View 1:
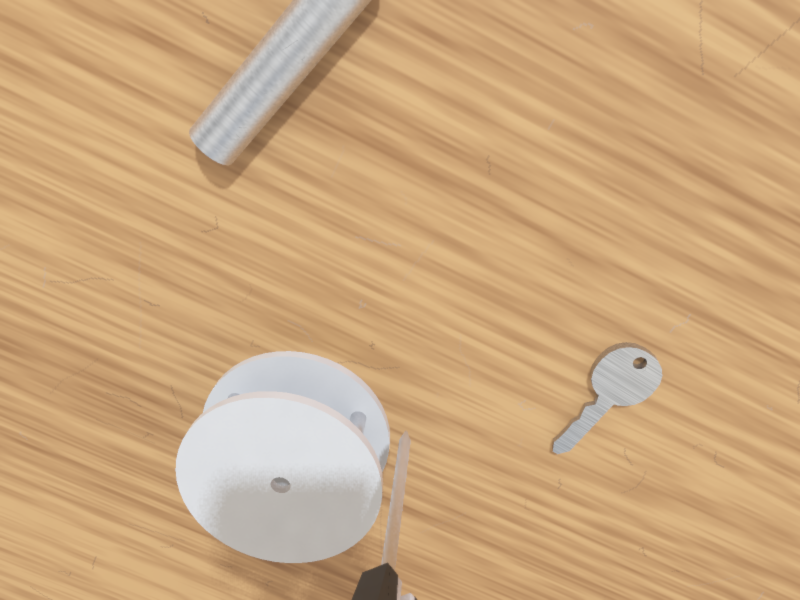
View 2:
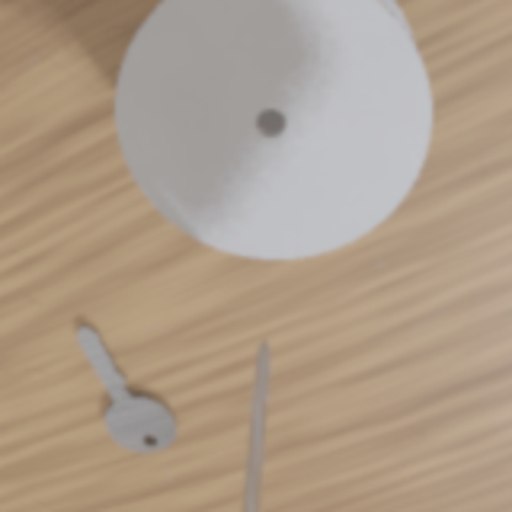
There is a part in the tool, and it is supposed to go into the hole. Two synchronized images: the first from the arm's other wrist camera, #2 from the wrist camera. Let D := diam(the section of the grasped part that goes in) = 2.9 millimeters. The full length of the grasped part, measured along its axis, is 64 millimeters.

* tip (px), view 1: (406, 430)
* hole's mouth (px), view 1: (280, 485)
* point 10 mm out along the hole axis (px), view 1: (271, 509)
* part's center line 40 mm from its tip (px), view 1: (391, 545)
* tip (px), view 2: (265, 339)
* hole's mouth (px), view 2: (271, 123)
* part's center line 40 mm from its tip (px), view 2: (253, 475)
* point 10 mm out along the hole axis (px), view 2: (268, 143)
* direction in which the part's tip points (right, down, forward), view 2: [0.06, -0.43, 0.90]
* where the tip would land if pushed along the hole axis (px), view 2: (267, 321)
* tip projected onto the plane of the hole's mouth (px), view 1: (407, 416)
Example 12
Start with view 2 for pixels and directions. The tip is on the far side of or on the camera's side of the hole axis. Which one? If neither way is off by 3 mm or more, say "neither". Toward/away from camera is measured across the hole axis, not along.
far side
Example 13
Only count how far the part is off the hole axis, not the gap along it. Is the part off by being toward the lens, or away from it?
Away from the lens, 44.4 mm.
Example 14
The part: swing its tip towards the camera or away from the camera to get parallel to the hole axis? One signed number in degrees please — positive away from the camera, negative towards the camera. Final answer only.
0
